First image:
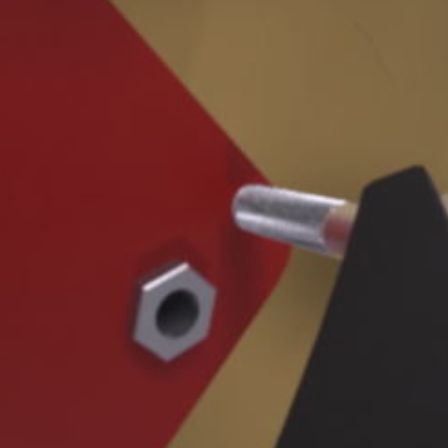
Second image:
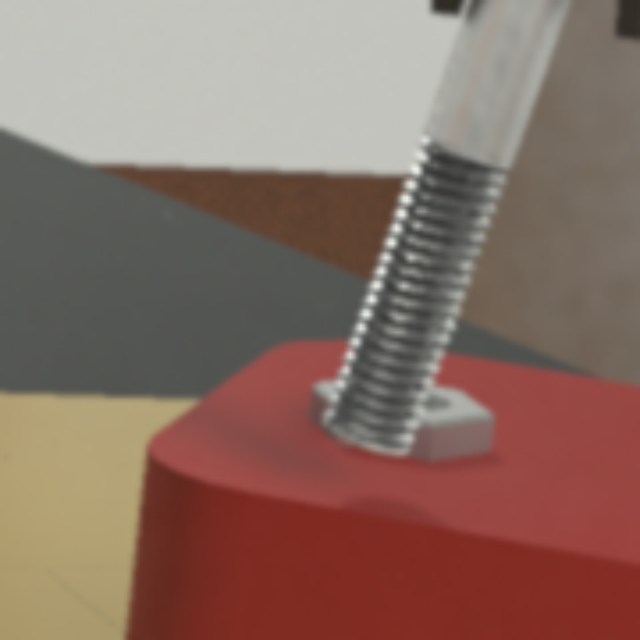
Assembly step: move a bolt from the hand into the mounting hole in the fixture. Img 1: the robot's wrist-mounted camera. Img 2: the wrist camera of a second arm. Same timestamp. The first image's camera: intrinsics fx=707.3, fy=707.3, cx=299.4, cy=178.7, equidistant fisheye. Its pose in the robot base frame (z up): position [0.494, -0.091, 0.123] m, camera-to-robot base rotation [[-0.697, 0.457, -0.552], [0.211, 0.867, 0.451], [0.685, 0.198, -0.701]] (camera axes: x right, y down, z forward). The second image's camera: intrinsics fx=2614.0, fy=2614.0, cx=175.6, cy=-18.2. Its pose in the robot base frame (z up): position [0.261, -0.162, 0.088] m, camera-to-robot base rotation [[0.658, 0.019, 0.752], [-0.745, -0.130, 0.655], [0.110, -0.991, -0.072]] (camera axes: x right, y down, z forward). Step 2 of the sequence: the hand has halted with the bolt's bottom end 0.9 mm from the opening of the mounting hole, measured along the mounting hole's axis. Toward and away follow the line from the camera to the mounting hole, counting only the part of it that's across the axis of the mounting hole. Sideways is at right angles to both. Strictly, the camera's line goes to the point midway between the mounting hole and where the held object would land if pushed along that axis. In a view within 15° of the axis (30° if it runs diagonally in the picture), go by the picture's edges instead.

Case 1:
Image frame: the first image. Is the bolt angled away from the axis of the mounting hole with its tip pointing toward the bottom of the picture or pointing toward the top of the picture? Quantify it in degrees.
1° down
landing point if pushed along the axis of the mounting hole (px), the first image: (248, 205)
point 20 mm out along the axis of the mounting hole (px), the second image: (428, 183)
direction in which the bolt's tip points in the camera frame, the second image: [-0.32, 0.94, 0.10]
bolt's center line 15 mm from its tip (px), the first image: (301, 219)
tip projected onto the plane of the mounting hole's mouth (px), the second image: (363, 449)
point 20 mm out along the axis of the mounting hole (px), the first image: (256, 361)
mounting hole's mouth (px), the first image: (177, 314)

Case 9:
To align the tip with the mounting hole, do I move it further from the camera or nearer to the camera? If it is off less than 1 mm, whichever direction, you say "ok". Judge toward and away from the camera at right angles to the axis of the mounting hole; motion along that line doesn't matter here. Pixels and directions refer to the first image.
nearer

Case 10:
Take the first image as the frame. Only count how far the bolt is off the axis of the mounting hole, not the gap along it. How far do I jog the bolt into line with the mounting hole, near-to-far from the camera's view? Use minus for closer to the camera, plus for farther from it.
-4.0 mm
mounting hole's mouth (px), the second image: (403, 398)

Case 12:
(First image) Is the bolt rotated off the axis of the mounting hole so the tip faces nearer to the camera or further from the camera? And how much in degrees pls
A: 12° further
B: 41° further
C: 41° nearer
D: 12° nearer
A

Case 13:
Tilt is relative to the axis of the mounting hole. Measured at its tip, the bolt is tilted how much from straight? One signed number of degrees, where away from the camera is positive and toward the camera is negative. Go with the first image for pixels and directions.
+12°
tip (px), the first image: (252, 207)
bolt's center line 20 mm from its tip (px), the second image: (443, 215)
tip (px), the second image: (364, 438)
